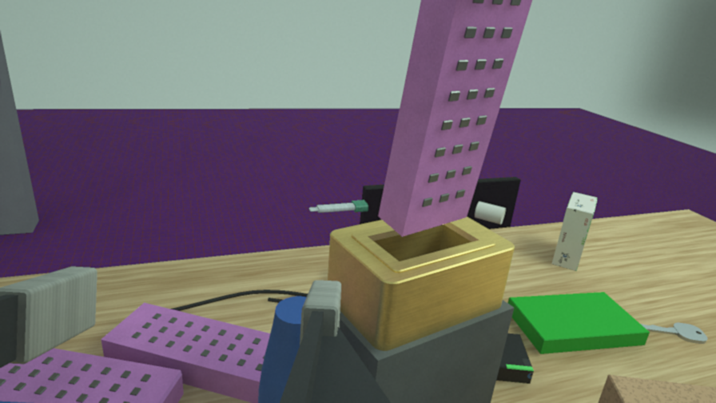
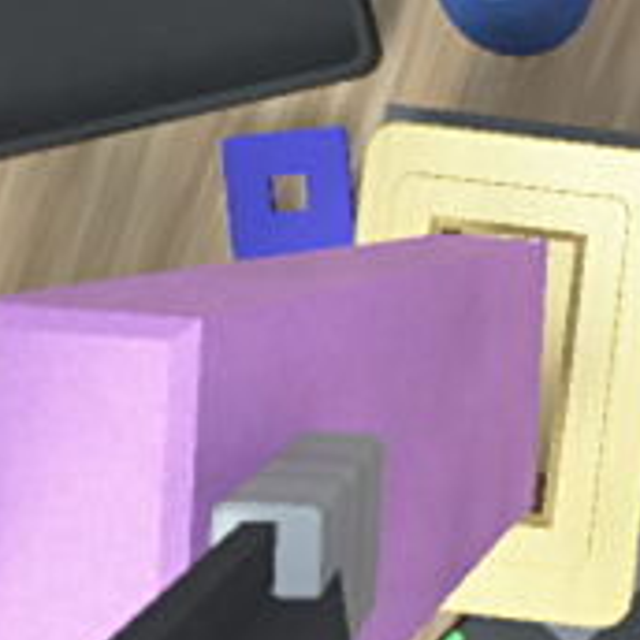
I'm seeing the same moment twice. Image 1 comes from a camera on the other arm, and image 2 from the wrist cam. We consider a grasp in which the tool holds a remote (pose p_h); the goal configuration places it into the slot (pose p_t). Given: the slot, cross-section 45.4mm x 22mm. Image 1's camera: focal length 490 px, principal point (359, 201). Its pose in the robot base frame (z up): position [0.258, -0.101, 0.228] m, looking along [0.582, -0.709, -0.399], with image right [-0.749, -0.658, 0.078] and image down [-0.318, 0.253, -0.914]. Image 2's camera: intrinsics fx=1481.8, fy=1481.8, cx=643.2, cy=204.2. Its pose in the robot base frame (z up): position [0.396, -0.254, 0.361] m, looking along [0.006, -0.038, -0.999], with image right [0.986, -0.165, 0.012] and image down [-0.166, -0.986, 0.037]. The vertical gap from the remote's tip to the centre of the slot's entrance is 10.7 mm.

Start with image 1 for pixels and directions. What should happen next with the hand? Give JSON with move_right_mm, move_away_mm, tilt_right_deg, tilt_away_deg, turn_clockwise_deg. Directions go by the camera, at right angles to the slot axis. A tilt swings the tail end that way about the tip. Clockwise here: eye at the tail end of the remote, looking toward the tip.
{"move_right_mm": 1.9, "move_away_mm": 1.7, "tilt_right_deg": -5, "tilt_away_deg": 6, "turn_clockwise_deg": 4}
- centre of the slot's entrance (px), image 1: (424, 238)
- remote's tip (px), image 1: (422, 219)
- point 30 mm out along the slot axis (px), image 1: (432, 181)
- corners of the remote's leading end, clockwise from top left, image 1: (382, 219), (440, 204), (461, 219), (401, 236)
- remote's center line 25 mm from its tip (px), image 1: (434, 173)
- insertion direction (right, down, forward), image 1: [-0.08, 0.91, 0.40]
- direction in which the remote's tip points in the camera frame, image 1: [-0.15, 0.85, 0.50]
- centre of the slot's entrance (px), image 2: (491, 372)
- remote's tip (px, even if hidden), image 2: (487, 366)
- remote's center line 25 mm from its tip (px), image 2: (447, 389)
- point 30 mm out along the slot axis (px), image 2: (472, 404)
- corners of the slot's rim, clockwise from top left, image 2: (441, 228), (574, 244), (542, 516), (409, 501)
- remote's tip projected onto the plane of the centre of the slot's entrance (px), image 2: (493, 357)
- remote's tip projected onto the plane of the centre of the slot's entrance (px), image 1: (419, 239)

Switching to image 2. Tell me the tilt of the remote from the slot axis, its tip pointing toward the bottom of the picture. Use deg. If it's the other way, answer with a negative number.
1.1

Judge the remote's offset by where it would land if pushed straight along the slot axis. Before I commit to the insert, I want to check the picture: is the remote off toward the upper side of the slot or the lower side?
It's off toward the upper side in the picture.

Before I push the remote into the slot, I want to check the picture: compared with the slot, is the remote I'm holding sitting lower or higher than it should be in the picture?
higher
